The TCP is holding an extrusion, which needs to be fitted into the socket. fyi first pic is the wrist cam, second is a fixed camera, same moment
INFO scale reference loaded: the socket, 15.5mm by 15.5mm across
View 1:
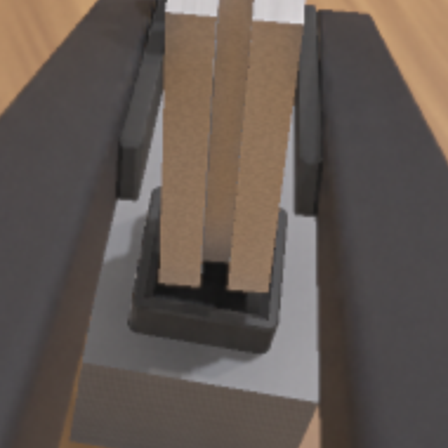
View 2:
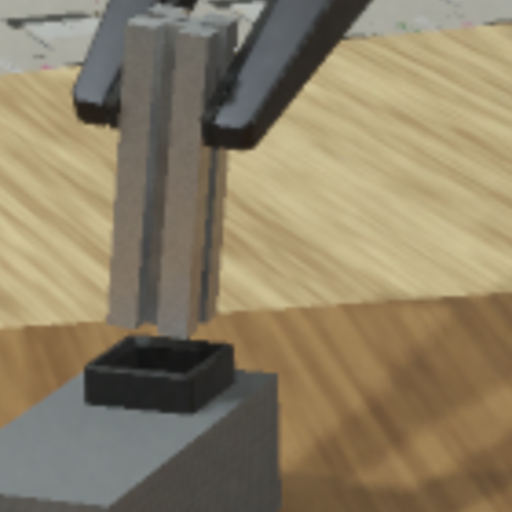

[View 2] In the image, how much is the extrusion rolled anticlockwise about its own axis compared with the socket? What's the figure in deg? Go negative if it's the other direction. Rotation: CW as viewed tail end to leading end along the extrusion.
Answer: 2
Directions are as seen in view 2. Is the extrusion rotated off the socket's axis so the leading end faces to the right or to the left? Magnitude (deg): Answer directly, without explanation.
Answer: left, 5°
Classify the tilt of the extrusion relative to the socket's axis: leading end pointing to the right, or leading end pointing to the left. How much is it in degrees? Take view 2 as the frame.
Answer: left, 5°
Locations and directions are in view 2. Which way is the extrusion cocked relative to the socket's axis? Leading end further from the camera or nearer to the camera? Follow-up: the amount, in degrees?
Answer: further, 3°
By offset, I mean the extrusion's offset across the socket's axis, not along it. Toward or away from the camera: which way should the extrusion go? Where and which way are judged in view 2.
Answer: Toward the camera
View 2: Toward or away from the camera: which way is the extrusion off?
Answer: Away from the camera
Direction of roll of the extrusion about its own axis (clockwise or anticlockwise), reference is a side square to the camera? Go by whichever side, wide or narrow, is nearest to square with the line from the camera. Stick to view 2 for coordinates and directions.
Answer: clockwise
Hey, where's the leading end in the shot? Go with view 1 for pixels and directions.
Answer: [218, 241]
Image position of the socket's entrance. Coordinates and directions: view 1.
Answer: [213, 254]
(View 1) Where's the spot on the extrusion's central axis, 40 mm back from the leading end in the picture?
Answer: [232, 55]
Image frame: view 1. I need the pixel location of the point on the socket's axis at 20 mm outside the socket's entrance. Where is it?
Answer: [235, 176]
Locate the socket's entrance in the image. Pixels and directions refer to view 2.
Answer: [159, 354]
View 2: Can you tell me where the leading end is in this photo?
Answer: [162, 319]
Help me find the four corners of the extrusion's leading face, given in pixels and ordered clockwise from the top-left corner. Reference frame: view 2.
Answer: [106, 324], [138, 300], [217, 315], [186, 340]
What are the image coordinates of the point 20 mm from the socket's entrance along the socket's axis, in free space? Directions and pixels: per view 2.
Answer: [155, 245]
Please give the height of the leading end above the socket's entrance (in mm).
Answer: 6.0 mm
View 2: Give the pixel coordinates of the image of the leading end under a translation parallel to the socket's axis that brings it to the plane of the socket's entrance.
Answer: [163, 352]
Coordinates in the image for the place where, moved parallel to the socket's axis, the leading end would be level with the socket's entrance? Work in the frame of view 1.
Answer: [211, 263]
